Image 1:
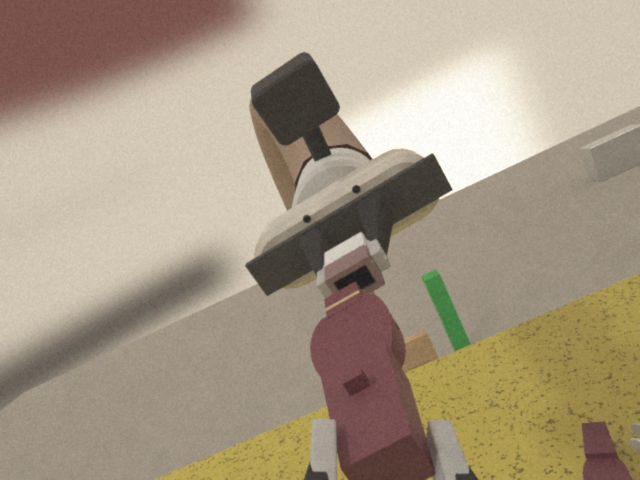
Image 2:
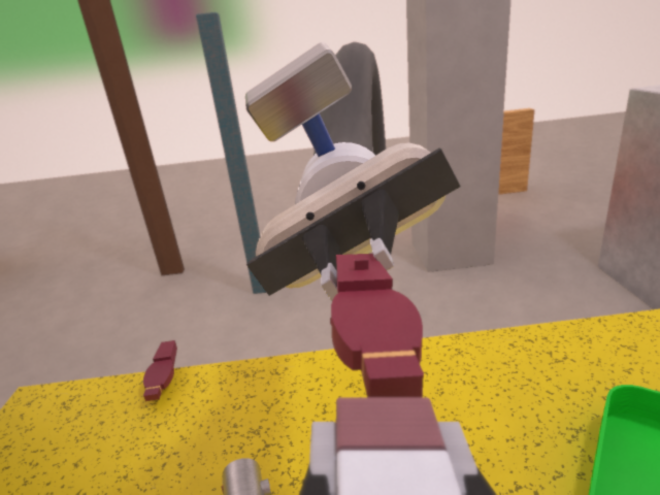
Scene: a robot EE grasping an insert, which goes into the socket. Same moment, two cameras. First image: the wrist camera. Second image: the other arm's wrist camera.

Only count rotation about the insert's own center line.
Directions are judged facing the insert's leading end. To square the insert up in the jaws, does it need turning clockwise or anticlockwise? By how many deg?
30° anticlockwise
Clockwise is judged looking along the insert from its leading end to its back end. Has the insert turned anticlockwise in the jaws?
no
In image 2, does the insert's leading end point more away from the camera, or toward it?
toward
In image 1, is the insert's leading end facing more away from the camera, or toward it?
away
